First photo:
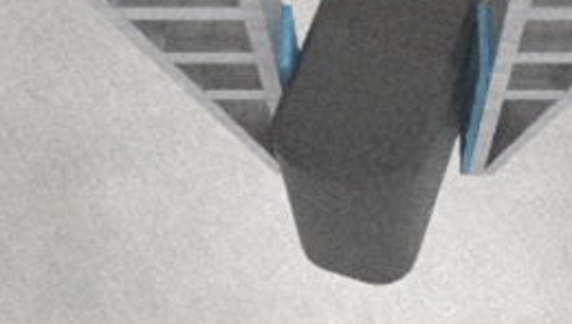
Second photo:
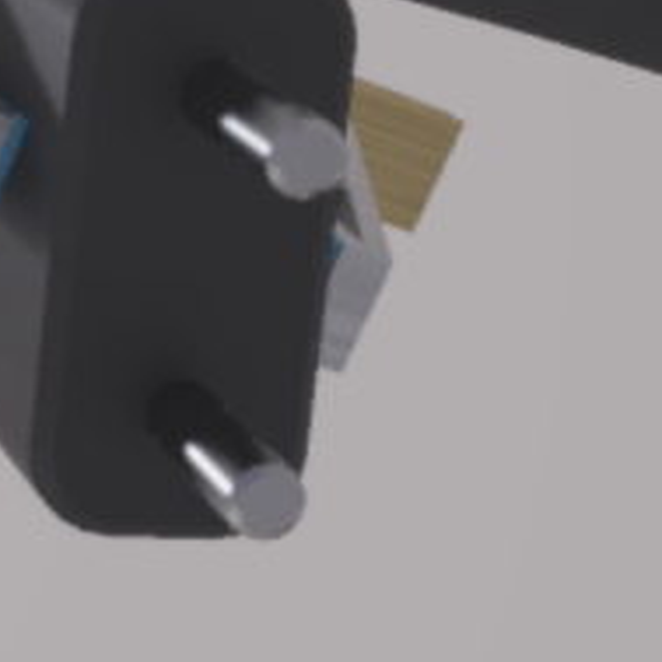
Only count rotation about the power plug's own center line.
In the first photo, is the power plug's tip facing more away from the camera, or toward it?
Away

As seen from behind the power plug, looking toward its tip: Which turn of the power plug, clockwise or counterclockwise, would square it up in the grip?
Counterclockwise
